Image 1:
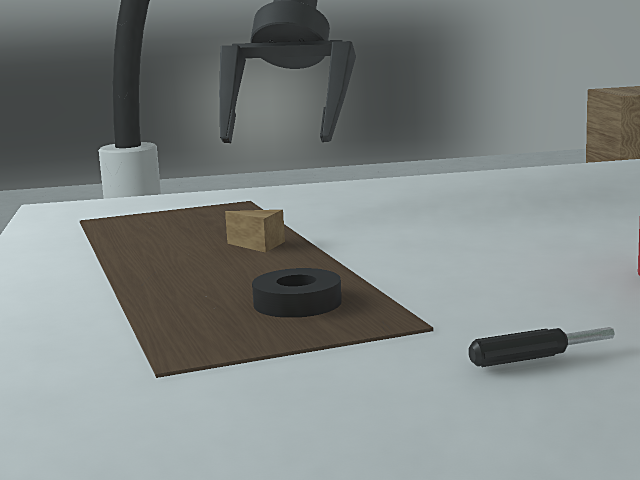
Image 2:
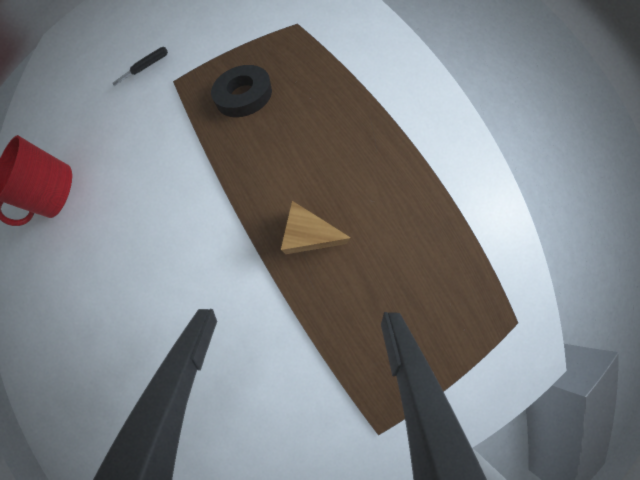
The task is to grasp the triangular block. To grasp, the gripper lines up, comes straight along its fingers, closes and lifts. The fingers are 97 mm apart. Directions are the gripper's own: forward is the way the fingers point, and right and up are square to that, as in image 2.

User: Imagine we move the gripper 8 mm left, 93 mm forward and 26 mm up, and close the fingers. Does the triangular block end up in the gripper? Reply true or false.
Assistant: false

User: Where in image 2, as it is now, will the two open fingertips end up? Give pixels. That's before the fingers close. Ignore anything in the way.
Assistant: [235, 208] and [352, 208]

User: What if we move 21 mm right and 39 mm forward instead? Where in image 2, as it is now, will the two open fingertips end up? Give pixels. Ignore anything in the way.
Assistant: [260, 275] and [400, 276]

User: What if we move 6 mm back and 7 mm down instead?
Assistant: [215, 330] and [381, 333]

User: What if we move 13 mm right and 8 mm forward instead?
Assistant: [239, 307] and [400, 307]

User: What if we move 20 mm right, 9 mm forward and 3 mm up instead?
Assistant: [250, 301] and [412, 301]
